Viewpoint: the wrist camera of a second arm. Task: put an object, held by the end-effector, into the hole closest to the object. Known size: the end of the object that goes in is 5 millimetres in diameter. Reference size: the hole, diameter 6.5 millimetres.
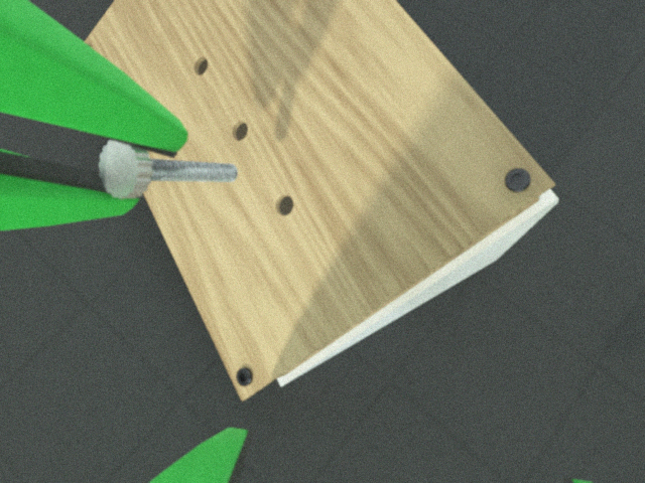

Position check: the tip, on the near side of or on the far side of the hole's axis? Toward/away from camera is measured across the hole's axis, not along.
Far side
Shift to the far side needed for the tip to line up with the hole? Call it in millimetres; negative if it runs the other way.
-6.0
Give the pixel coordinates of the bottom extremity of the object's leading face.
[230, 181]
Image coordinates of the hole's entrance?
[284, 205]
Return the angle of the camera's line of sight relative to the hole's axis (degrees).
34
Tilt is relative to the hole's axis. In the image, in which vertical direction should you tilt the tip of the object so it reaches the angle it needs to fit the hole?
Down
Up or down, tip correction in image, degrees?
Down 10°
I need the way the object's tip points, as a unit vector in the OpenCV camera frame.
[0.47, -0.11, 0.87]
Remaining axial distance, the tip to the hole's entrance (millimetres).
19.6 mm
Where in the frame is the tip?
[231, 172]
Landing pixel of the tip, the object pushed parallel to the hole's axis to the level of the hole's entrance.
[273, 185]
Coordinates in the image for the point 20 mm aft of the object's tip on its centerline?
[174, 170]
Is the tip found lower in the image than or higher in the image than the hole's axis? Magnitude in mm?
4.9 mm higher
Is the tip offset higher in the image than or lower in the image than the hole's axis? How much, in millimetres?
4.9 mm higher
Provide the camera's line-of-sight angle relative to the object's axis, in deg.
40
